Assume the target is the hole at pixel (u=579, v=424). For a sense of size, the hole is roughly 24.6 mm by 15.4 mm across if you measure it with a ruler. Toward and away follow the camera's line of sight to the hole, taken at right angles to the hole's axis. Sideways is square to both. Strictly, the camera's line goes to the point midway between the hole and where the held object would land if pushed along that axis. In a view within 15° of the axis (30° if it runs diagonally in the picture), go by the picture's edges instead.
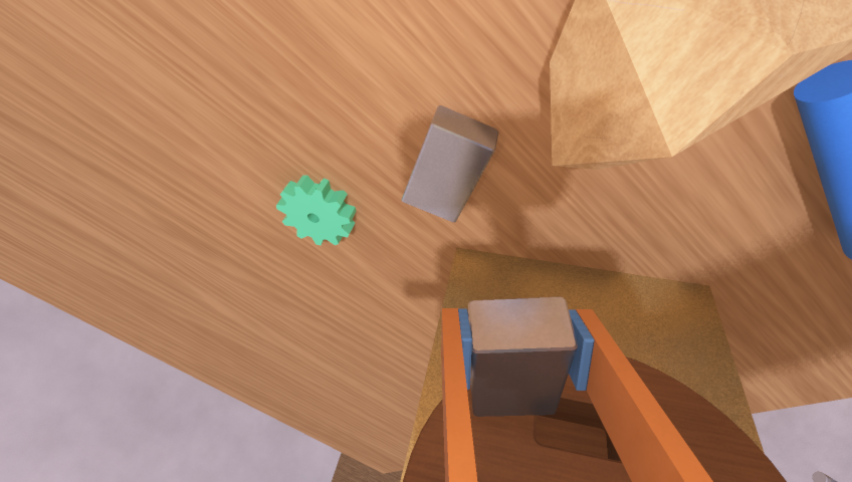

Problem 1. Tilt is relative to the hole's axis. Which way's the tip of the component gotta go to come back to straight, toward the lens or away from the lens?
Toward

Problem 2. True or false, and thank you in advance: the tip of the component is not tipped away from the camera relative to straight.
False

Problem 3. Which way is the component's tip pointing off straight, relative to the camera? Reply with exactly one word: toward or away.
away

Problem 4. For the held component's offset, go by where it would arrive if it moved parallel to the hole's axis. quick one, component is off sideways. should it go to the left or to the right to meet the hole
to the right

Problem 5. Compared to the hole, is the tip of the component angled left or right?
Right.

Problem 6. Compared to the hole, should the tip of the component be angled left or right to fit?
Left.

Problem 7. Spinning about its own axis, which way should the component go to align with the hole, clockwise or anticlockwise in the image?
It should go clockwise.

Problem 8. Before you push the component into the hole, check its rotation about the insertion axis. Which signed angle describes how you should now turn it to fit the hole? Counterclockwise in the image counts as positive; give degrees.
-11.8°
